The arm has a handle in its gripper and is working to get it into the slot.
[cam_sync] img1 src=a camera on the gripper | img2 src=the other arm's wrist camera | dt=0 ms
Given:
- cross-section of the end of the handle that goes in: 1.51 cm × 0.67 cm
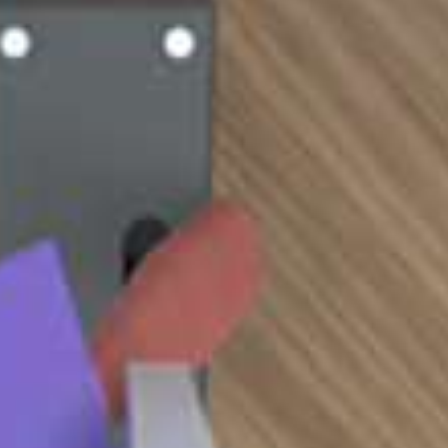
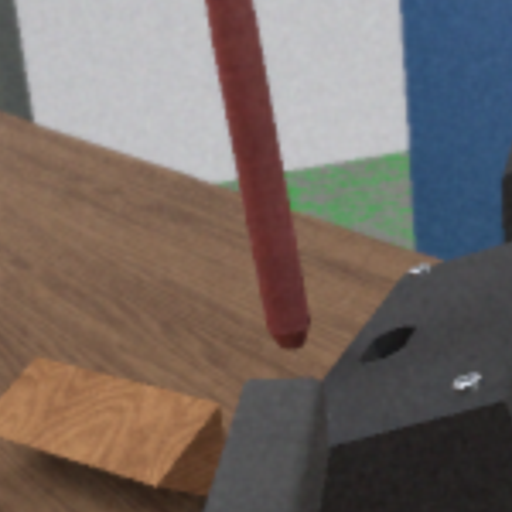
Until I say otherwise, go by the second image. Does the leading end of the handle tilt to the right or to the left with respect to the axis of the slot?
Left

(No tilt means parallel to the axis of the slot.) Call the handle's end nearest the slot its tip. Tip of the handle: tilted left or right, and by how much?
Left by 10°

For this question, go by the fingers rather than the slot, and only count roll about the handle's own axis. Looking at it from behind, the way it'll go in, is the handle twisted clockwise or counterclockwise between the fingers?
counterclockwise

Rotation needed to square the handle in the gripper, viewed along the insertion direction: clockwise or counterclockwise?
Clockwise

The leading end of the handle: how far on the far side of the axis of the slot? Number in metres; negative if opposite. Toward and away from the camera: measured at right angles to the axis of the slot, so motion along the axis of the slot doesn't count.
-0.0005

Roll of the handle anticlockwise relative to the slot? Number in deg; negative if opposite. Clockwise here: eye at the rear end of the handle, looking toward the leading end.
18

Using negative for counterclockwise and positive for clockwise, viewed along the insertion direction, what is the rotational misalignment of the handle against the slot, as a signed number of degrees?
-18°

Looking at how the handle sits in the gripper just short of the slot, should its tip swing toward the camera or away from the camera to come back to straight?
Its tip should swing 11° toward the camera.
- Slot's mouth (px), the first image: (147, 268)
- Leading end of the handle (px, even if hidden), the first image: (236, 245)
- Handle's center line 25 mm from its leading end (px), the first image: (209, 273)
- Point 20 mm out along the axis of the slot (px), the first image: (153, 307)
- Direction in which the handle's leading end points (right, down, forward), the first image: [0.23, -0.22, 0.95]
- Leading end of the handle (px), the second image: (291, 338)
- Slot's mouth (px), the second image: (388, 343)
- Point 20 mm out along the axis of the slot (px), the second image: (343, 224)
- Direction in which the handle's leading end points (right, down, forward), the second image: [0.11, 0.90, 0.43]
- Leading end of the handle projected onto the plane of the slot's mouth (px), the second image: (306, 375)
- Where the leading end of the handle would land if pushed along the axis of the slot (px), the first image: (232, 234)

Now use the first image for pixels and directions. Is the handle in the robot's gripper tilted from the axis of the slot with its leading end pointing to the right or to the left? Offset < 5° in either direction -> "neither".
Right

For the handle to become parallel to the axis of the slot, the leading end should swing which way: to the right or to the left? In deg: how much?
Left, 12°
